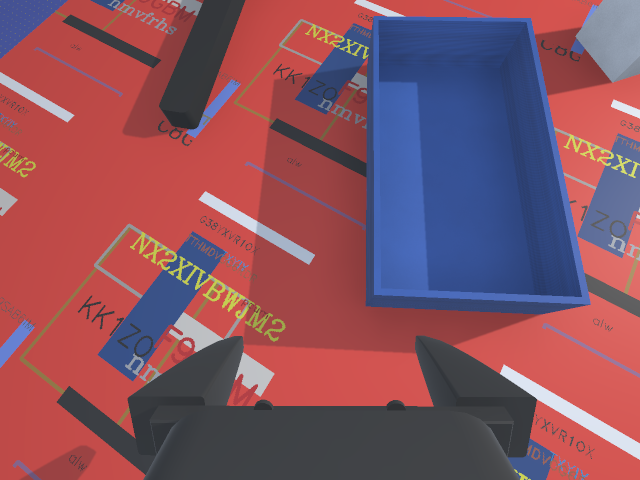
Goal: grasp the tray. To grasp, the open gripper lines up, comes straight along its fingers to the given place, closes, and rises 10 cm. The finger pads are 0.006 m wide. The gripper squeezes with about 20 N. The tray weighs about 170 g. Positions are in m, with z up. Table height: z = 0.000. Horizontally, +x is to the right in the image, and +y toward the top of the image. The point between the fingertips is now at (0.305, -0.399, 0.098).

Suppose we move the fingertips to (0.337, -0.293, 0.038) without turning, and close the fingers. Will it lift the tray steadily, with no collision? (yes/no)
yes

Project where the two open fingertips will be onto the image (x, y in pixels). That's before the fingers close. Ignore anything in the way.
(323, 181) and (427, 180)

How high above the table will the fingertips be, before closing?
0.038 m

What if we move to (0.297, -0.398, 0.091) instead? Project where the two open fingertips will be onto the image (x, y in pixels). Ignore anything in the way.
(228, 340) and (391, 340)

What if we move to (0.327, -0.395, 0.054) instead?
(305, 338) and (436, 338)
